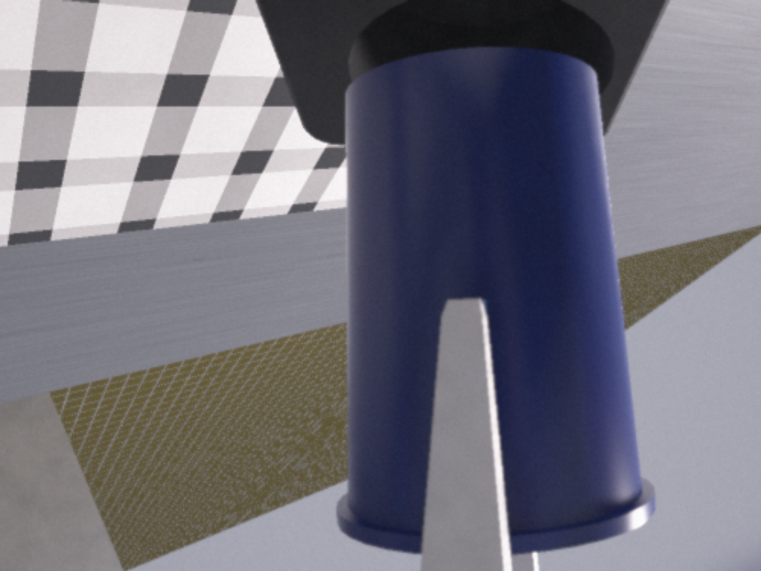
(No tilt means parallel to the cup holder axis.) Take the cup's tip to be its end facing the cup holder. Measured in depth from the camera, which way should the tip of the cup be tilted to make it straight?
Away from the camera
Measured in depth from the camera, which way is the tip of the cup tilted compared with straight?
Toward the camera
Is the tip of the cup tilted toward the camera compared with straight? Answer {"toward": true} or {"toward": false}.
{"toward": true}
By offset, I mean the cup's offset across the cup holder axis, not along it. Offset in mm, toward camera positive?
14 mm
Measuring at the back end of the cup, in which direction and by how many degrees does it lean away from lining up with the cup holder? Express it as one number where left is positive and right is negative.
-3°
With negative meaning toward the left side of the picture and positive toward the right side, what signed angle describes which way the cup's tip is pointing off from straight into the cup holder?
-3°
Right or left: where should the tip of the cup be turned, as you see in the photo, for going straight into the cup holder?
right
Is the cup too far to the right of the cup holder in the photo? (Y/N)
N
